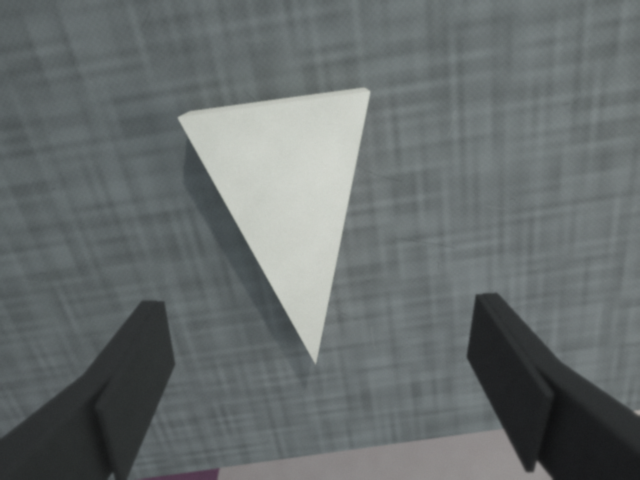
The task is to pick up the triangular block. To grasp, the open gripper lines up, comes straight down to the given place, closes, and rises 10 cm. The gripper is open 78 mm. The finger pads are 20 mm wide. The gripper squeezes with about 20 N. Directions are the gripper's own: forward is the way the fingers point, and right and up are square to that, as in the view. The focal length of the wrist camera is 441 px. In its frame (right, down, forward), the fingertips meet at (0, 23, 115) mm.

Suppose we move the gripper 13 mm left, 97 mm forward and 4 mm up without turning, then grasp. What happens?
It's held firmly, and lifts cleanly.

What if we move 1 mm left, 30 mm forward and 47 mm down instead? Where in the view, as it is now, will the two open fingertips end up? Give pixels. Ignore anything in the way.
(210, 393) and (424, 388)

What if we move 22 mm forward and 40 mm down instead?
(205, 393) and (434, 387)
